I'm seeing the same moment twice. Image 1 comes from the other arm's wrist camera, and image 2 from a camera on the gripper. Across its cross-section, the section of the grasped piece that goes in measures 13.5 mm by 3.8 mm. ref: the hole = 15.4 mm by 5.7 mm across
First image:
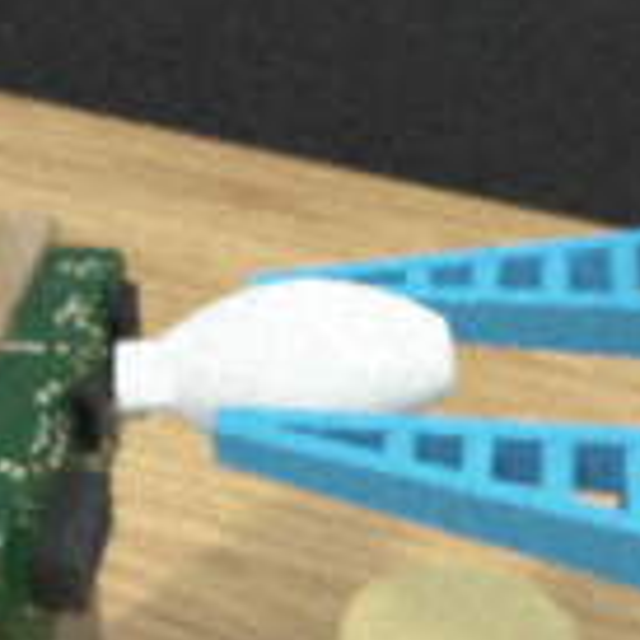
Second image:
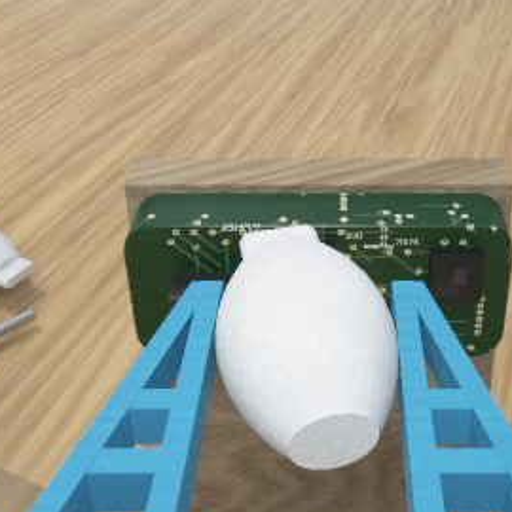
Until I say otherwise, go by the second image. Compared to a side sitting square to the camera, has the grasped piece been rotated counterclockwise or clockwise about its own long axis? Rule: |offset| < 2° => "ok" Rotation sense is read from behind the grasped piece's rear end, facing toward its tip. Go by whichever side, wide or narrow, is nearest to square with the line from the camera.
clockwise
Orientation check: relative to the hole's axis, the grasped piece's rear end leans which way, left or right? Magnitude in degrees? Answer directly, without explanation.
12.8° right
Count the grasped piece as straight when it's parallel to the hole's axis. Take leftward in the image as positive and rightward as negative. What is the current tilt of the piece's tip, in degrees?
12.8°
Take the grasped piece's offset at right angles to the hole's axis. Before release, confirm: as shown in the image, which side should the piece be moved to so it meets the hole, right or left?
Left
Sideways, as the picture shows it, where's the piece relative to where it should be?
Too far right
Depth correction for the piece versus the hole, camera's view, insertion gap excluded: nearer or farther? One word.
farther
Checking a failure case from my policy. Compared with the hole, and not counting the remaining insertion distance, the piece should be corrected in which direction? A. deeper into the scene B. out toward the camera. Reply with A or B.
A
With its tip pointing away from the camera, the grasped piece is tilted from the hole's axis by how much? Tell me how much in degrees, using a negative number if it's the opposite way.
2.7
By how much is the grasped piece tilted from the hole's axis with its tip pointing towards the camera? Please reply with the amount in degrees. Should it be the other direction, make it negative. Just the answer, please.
-2.7
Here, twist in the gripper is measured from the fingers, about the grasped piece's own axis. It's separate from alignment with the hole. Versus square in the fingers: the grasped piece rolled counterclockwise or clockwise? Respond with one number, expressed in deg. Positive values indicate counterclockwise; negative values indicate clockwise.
0.0
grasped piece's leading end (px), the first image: [118, 378]
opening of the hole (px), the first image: [99, 542]
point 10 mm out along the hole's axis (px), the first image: [171, 548]
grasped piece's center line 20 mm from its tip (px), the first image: [266, 368]
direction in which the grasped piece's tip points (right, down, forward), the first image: [-1.00, 0.07, 0.00]
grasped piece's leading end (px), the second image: [278, 237]
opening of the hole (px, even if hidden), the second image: [220, 317]
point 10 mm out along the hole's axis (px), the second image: [212, 356]
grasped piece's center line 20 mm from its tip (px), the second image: [299, 314]
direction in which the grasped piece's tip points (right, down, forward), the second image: [-0.23, -0.43, 0.87]
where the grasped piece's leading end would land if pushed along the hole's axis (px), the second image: [278, 231]
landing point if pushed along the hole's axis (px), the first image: [106, 377]
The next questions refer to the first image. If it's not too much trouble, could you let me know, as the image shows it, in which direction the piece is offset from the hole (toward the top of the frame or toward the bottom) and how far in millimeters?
Toward the top of the frame, 22.3 mm
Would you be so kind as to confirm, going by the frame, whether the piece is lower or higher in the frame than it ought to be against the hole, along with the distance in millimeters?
Higher, 22.3 mm
